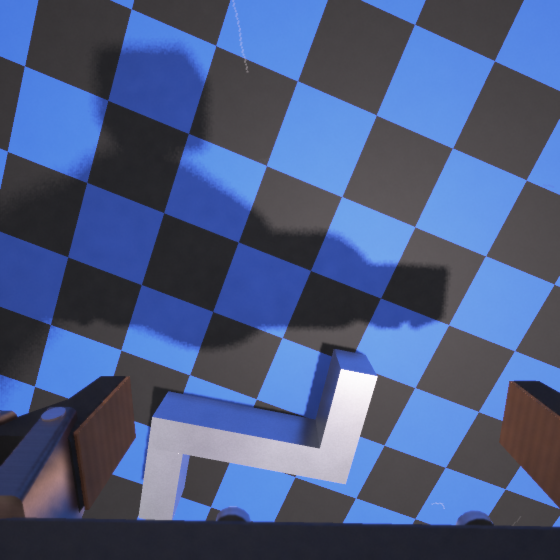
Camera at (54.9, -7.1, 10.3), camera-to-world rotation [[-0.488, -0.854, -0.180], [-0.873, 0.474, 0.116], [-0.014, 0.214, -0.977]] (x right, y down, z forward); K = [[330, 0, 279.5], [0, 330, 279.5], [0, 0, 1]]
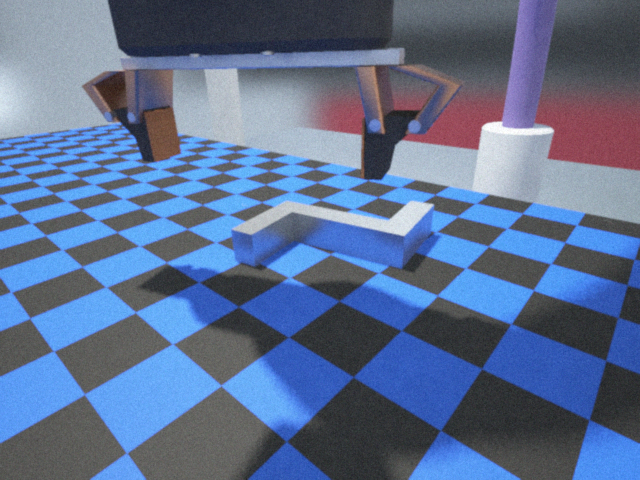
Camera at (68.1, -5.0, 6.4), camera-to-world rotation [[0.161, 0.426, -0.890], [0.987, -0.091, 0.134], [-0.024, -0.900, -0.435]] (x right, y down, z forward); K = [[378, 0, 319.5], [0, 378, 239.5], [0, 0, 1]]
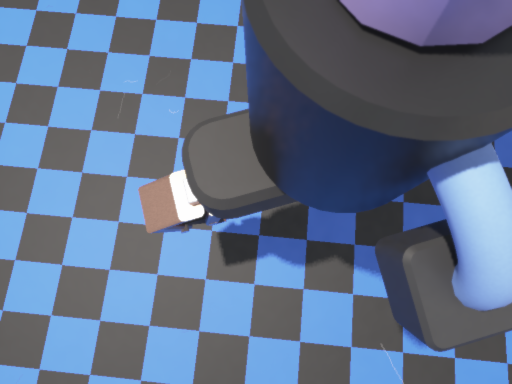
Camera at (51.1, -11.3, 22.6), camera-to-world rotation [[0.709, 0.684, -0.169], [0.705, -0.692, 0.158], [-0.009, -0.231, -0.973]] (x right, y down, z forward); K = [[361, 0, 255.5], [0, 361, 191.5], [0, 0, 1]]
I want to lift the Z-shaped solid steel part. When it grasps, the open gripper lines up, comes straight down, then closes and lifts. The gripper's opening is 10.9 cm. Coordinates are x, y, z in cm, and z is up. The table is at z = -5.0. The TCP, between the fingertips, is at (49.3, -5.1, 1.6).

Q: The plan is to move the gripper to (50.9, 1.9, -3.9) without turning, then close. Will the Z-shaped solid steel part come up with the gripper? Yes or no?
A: No

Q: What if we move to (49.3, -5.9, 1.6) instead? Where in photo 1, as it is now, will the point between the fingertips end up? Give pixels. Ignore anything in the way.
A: (341, 397)

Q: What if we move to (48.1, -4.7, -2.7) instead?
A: (311, 375)

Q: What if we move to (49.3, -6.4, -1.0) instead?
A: (342, 351)

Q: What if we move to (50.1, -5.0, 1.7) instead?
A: (299, 391)

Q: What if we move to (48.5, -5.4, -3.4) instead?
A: (321, 353)

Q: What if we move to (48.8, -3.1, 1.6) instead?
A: (265, 451)
